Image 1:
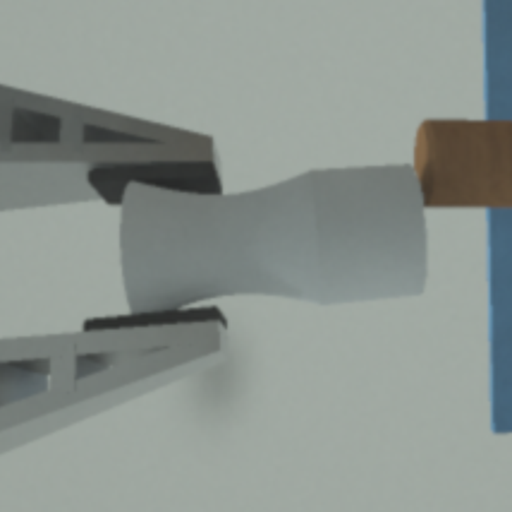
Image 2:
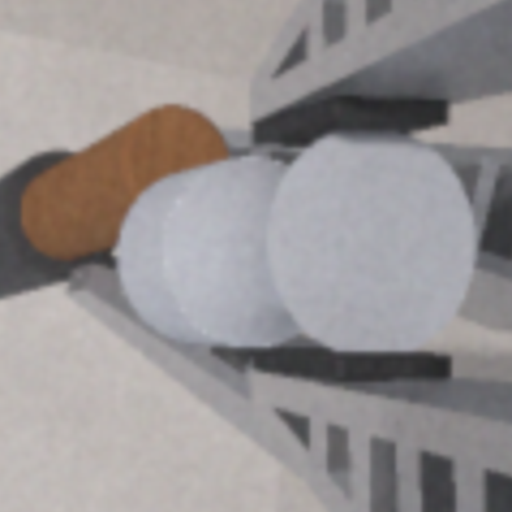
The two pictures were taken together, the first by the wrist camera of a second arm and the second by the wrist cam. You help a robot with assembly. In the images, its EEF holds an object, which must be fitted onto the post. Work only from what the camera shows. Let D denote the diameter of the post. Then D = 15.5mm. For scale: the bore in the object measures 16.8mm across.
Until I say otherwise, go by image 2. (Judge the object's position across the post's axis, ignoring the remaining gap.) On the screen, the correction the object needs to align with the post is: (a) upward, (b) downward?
(a) upward

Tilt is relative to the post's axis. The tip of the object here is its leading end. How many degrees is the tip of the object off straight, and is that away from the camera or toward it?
2.6°, away from the camera

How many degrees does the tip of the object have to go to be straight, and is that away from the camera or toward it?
2.6°, toward the camera

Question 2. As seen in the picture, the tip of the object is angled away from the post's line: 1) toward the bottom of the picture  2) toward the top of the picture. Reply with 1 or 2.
2

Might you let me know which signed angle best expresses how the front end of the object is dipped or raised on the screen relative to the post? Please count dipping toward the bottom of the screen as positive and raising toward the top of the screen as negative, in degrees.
-3.2°
